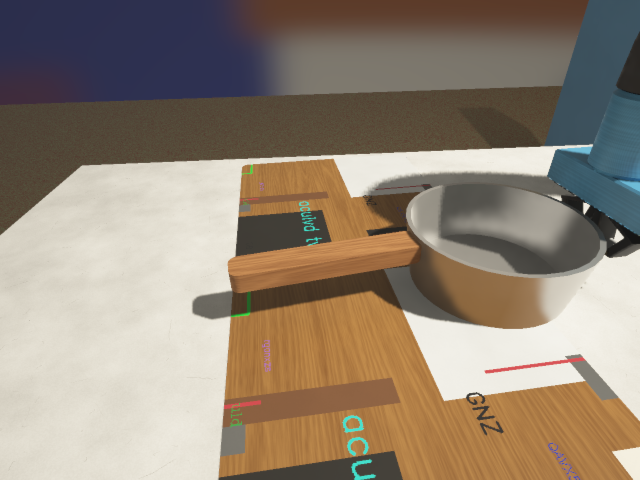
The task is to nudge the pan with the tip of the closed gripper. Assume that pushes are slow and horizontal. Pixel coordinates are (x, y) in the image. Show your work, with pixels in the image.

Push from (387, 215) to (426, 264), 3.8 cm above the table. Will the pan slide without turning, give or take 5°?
Center of mass: (478, 257)
Looking along the push, its line passes 5.7 cm right of the center of mass.
Pushing on the right turns it counterclockwise.
Answer: No.
